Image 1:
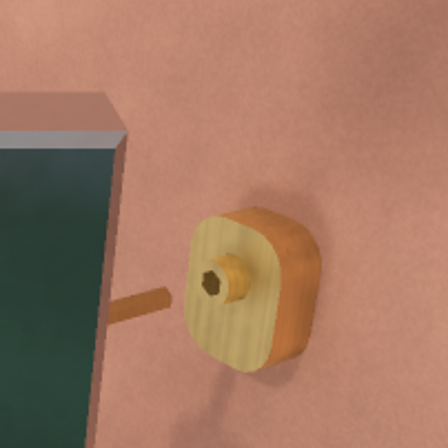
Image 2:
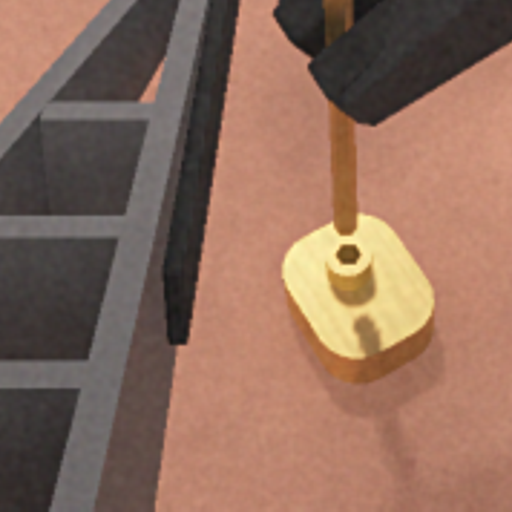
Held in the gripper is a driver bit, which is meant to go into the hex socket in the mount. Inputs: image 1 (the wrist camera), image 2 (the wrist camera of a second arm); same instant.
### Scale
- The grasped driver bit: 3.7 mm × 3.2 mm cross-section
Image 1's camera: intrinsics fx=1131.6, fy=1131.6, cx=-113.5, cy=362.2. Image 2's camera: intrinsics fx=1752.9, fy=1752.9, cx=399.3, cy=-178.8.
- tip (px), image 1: [165, 297]
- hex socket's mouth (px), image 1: [211, 283]
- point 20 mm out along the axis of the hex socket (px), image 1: [107, 310]
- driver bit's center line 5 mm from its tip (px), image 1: [139, 304]
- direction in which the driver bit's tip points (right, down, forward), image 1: [0.87, -0.24, 0.43]
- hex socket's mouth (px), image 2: [348, 254]
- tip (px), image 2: [345, 228]
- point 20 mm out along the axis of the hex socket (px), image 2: [343, 182]
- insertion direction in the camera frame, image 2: [0.02, 0.71, 0.71]
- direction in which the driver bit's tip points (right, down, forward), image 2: [0.00, 0.72, 0.70]
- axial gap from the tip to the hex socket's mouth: 8.6 mm
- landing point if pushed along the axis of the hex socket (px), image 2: [348, 258]
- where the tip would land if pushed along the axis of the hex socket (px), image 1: [209, 285]

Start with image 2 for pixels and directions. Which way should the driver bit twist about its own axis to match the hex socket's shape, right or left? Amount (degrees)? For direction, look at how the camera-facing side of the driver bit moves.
Can't tell exactly from this view: probably between 10 degrees left and 18 degrees right. I'd look again from closer, or from another side.
